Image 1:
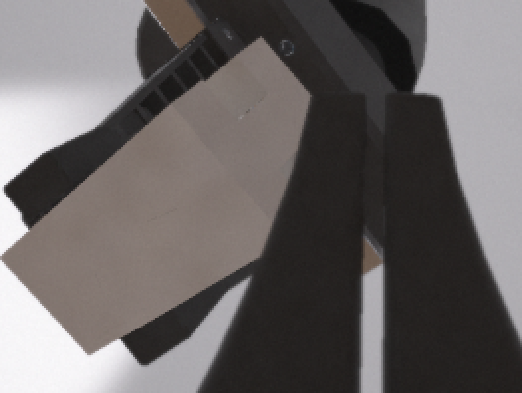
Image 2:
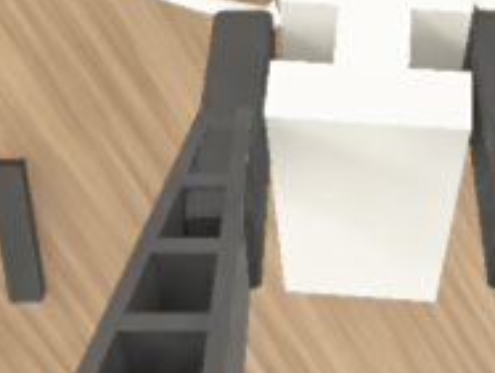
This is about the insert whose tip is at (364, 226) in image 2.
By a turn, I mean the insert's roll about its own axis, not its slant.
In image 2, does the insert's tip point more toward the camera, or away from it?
Away
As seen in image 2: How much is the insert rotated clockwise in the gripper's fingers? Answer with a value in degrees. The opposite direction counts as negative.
+4
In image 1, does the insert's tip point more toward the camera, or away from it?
Toward
